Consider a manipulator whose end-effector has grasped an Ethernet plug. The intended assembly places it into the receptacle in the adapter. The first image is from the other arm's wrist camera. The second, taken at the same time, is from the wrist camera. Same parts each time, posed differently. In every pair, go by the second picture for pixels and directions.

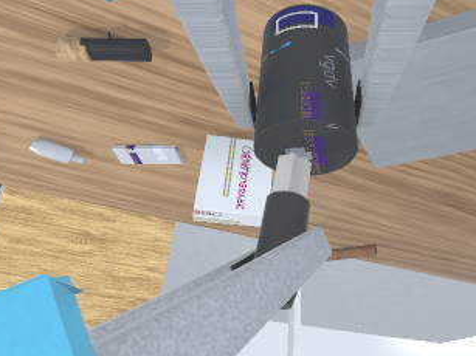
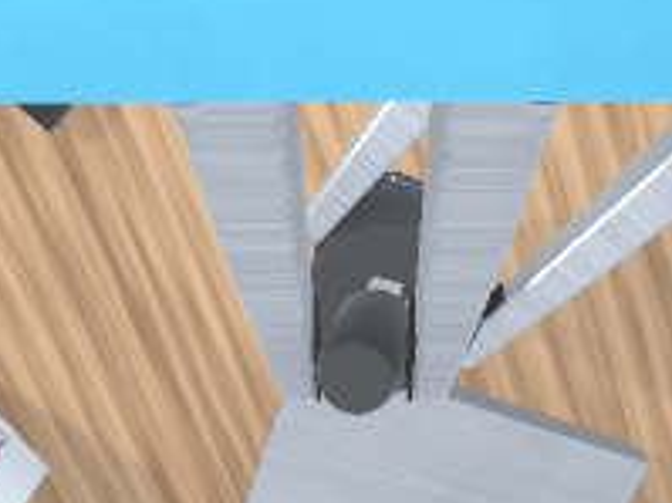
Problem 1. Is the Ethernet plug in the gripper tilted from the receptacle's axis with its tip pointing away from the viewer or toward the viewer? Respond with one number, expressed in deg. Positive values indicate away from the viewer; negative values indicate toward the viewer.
+5
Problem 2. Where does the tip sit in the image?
[381, 306]
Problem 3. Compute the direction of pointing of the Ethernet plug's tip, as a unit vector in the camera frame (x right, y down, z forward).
[0.12, -0.29, 0.95]

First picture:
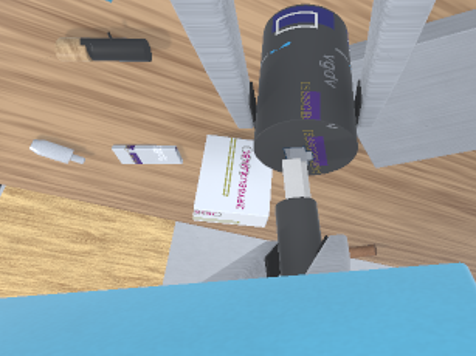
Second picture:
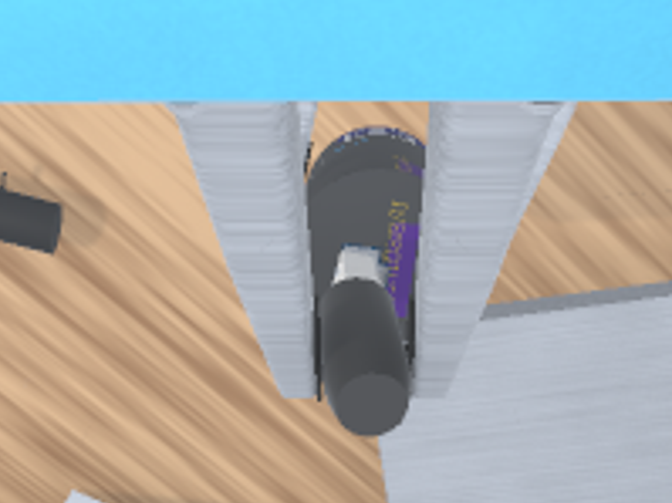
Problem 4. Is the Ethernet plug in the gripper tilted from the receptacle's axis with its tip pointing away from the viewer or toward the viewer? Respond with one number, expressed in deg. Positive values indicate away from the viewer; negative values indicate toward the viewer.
-8
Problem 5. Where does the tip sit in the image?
[350, 278]
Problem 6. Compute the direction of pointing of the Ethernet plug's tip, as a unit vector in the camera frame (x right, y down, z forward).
[-0.07, -0.50, 0.86]

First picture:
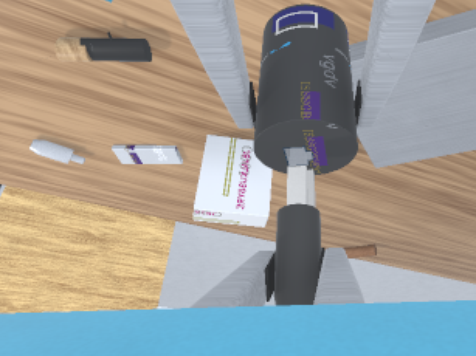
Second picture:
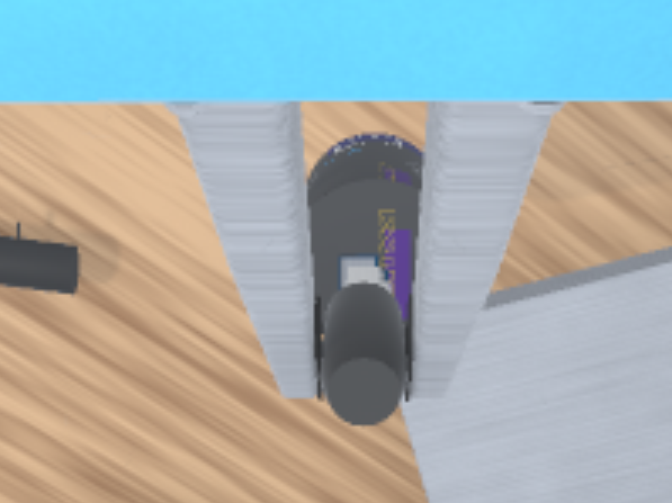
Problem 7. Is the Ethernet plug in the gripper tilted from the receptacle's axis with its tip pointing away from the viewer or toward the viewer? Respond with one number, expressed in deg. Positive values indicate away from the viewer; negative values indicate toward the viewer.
-1
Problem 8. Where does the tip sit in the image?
[363, 292]
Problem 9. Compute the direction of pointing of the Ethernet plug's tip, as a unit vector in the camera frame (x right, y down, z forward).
[0.01, -0.40, 0.92]
